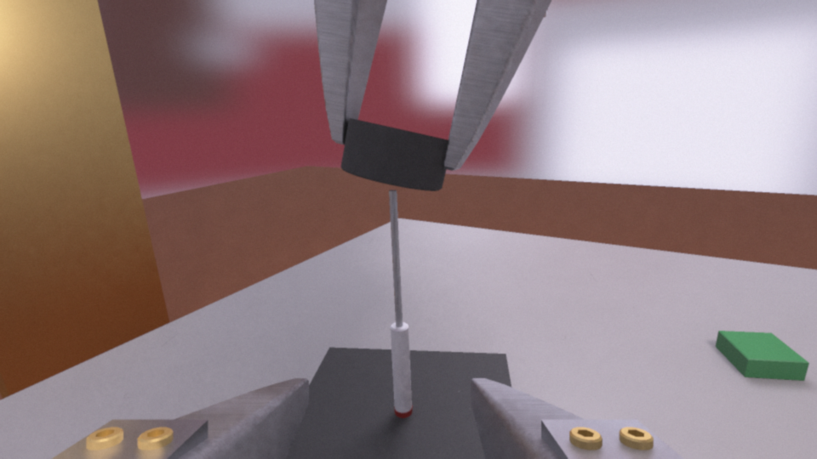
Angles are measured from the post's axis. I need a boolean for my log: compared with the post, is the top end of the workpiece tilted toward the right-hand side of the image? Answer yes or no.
yes

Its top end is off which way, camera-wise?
Away from the camera.

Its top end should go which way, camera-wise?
Toward the camera.
